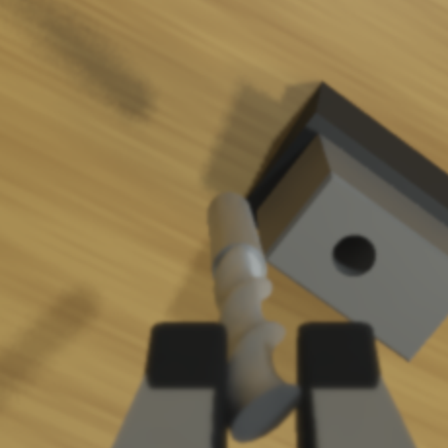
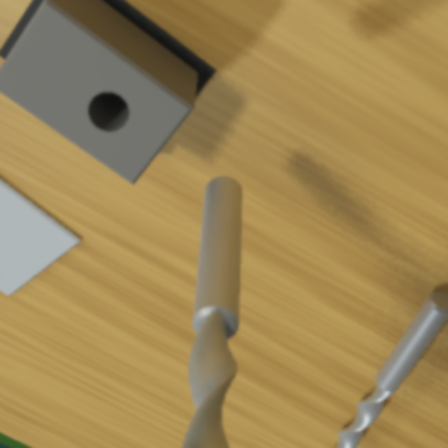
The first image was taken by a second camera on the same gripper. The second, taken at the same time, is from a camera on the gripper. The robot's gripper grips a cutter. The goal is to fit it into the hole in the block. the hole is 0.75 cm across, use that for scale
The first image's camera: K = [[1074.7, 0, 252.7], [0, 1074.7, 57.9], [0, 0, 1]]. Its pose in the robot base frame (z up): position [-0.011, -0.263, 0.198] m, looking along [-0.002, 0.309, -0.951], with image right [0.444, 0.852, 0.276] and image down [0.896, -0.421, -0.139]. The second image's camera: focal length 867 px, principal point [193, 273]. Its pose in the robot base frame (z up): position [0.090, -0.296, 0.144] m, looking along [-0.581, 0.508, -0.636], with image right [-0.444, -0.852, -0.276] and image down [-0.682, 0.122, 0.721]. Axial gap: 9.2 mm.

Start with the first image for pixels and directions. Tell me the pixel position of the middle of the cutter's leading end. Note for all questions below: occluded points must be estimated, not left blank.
[228, 212]

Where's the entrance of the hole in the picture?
[354, 255]

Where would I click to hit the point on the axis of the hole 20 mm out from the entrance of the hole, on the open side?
[370, 307]

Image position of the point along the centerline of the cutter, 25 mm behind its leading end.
[235, 249]

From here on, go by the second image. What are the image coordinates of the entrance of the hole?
[108, 111]

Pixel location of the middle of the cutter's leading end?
[223, 190]

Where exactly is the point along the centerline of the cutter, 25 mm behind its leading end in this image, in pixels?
[218, 276]

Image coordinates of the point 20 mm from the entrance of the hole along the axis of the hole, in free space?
[94, 150]

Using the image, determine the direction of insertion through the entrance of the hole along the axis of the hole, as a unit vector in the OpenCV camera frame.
[0.03, -0.48, 0.88]

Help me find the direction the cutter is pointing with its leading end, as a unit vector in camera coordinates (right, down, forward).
[0.06, -0.61, 0.79]

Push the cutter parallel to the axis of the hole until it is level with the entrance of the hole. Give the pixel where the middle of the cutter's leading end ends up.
[223, 170]

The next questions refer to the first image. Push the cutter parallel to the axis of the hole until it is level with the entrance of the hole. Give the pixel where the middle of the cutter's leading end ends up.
[228, 193]

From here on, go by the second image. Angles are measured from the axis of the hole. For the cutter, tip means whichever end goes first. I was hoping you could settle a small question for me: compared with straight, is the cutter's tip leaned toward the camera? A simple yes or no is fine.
Yes

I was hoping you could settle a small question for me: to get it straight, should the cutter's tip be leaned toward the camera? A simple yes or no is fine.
No

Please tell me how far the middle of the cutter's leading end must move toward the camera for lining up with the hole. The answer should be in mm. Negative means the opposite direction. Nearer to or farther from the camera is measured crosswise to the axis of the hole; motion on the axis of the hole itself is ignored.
8

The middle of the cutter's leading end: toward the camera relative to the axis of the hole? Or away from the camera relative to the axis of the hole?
Away

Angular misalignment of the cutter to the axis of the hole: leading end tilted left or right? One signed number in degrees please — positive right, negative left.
0

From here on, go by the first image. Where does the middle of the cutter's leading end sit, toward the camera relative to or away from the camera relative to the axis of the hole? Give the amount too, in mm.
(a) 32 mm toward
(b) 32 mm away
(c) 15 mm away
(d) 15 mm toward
d

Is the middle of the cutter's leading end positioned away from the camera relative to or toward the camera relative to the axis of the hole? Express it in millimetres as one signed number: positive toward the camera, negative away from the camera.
15
